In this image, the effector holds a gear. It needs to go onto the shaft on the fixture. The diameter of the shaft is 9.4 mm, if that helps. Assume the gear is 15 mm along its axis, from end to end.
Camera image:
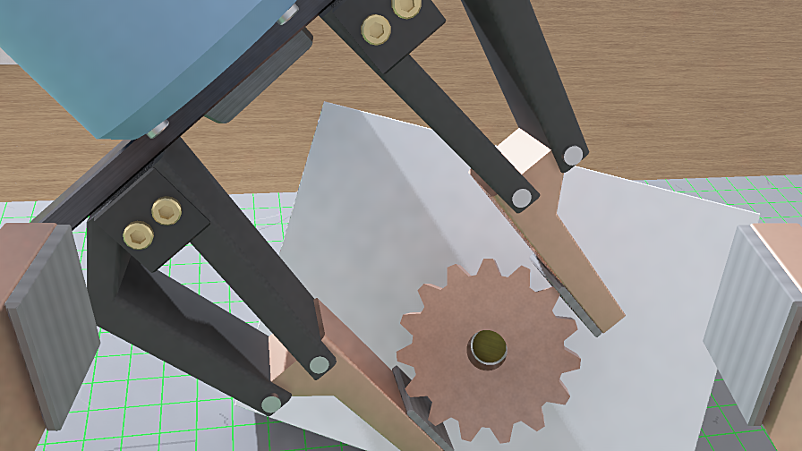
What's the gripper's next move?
It's lined up and straight, so guide it straight on.
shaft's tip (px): (489, 345)
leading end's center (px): (489, 345)
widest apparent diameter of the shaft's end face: 34 px
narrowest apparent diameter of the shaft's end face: 33 px
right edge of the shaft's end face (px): (506, 346)
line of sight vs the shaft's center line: 6°
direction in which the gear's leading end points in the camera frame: [0.16, 0.08, 0.98]
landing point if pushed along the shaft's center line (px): (489, 345)
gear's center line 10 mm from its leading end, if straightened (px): (487, 348)
